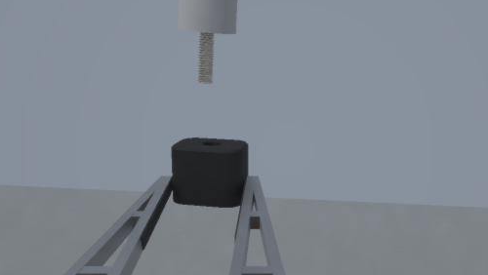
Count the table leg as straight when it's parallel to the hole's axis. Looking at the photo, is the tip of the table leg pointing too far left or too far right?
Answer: It's pointing too far left.
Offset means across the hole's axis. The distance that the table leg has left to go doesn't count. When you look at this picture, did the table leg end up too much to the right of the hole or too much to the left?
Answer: left
